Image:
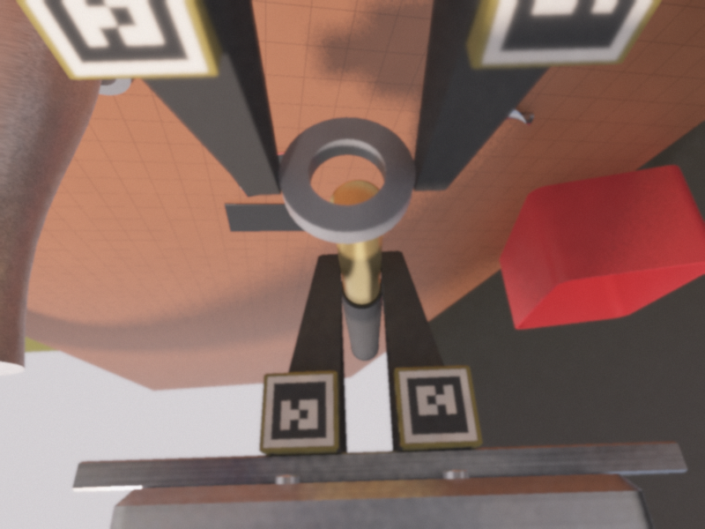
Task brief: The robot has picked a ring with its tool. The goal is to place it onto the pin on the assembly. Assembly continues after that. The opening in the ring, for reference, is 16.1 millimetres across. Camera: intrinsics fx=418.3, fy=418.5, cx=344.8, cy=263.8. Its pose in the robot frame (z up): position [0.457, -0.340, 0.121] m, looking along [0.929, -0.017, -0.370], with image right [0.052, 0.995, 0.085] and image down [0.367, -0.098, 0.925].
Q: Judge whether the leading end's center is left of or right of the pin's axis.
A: left
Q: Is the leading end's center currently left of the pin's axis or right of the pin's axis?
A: left
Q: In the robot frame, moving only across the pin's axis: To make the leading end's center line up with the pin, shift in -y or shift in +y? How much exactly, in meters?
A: 0.0018 m +y
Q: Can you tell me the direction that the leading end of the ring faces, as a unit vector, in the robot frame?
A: [1.00, -0.03, 0.01]
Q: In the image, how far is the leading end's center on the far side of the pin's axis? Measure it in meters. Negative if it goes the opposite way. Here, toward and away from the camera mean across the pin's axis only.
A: +0.0023
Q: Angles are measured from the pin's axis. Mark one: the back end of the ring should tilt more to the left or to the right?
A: left
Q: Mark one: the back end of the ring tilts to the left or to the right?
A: right
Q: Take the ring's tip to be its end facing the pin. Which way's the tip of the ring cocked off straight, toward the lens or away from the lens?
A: Away
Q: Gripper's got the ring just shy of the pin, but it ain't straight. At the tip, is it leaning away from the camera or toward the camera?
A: Away
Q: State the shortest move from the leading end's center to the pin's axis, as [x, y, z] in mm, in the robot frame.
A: [-0.1, 1.8, 2.3]
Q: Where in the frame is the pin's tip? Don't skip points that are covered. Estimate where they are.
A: (357, 200)
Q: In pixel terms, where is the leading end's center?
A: (347, 185)
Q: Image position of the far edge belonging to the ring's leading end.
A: (343, 133)
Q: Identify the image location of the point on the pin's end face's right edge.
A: (380, 198)
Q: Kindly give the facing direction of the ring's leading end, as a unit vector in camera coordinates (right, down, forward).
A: [0.02, 0.38, 0.93]
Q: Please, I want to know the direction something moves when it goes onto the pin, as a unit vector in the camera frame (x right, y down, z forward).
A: [0.05, 0.40, 0.91]
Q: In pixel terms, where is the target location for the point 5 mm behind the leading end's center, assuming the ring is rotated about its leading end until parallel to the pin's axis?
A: (346, 171)
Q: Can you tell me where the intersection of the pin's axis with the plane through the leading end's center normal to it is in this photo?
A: (356, 193)
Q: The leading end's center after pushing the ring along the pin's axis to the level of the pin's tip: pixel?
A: (347, 192)
